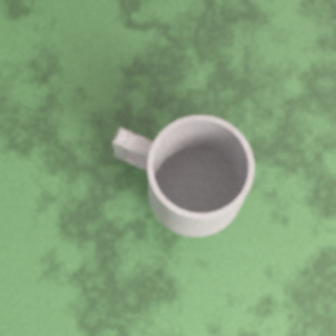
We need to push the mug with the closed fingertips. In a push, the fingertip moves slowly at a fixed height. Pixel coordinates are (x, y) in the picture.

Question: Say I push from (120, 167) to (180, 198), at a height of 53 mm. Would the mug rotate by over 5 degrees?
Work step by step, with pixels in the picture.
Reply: In the picture, it goes mostly right.
The center of mass is at (189, 177). Projected to the push's height, it's at (191, 170).
The push's line passes below the center of mass.
Pushing right, below the center of mass, turns it counterclockwise.
Answer: Yes
